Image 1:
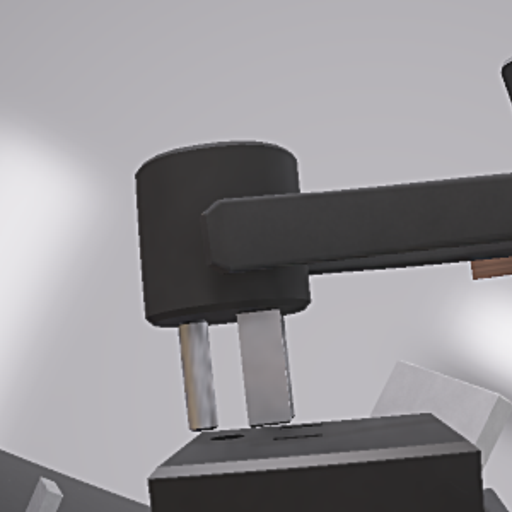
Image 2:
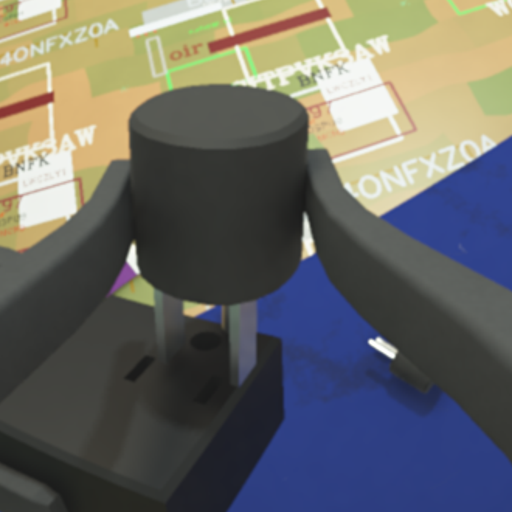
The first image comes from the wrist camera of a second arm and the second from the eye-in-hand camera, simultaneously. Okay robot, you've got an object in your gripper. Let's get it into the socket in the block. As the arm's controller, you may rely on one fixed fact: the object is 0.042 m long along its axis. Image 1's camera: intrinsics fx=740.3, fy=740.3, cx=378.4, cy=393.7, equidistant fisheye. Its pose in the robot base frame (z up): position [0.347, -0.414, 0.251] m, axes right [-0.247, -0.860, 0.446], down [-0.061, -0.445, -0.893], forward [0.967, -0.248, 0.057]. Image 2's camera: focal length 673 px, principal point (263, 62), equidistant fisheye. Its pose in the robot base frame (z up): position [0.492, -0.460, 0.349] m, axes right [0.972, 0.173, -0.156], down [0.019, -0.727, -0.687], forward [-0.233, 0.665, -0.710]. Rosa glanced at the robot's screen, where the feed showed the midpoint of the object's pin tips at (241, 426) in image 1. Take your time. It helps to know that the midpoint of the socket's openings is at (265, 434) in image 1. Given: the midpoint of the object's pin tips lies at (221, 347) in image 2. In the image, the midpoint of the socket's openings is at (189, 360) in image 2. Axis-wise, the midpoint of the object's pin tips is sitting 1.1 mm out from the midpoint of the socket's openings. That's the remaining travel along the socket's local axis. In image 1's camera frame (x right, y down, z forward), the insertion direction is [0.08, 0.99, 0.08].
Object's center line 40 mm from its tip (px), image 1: (216, 176)
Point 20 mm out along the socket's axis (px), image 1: (254, 301)
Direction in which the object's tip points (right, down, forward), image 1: [0.11, 0.99, 0.03]
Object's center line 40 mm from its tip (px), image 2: (219, 120)
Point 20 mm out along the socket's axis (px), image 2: (176, 258)
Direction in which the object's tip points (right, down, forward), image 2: [-0.02, 0.97, 0.25]
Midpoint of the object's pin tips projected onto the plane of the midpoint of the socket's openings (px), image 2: (221, 352)
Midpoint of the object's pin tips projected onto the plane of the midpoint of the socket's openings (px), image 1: (241, 433)
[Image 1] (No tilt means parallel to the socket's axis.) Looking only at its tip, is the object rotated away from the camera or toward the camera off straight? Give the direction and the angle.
Toward the camera, 3°
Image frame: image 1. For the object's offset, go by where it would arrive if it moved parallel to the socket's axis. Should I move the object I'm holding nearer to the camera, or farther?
I should move it nearer.
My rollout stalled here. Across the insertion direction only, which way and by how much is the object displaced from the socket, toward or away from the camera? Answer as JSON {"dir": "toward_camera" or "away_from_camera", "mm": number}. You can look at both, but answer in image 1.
{"dir": "away_from_camera", "mm": 4}
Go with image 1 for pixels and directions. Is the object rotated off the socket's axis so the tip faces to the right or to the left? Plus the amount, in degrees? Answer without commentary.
Right, 1°
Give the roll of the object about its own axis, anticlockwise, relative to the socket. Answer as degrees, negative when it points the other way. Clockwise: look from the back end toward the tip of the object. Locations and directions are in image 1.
1
